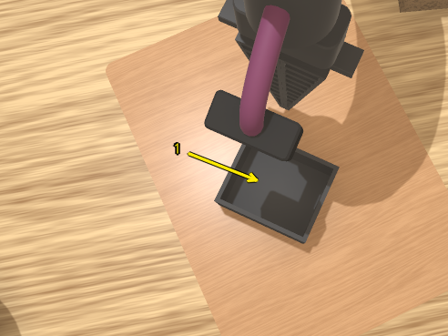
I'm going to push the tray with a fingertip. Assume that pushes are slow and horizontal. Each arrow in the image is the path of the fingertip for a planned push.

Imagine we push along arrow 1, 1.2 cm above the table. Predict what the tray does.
It slides along with almost no turn.
